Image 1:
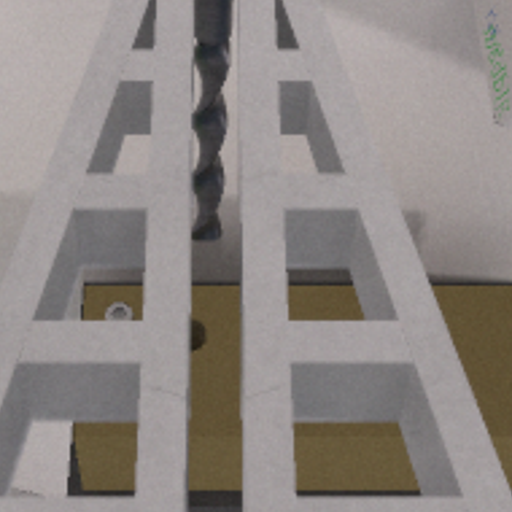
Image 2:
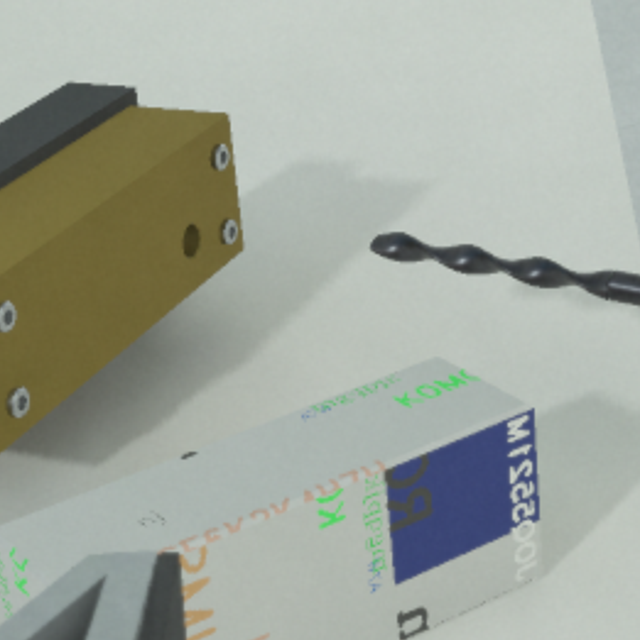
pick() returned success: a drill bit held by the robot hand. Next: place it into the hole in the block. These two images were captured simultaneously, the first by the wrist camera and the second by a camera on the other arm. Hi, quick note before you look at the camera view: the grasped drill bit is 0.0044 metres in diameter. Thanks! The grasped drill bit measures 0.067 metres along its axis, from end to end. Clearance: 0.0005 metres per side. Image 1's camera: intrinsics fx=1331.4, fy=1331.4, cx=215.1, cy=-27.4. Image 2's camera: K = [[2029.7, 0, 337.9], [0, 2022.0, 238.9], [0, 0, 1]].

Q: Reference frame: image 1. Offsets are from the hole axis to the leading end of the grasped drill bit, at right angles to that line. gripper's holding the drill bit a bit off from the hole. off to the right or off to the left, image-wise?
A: to the right

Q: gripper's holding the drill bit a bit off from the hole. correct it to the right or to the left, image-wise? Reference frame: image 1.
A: to the left

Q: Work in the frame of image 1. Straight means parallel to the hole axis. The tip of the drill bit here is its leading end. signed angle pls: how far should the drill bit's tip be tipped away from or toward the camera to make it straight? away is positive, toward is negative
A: +4°

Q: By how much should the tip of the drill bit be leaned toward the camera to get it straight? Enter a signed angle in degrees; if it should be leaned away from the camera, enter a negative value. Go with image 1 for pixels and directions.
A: -4°

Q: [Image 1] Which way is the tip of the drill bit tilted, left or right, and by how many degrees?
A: Left, 2 degrees

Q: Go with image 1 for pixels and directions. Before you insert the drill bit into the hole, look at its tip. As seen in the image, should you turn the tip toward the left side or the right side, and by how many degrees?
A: The right side, 2 degrees

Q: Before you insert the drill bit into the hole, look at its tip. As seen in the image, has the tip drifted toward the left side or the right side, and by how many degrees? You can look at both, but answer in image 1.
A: The left side, 2 degrees

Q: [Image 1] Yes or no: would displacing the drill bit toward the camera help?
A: No

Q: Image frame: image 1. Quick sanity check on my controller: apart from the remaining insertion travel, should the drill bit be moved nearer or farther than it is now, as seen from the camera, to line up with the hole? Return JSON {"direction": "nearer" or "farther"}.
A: {"direction": "farther"}
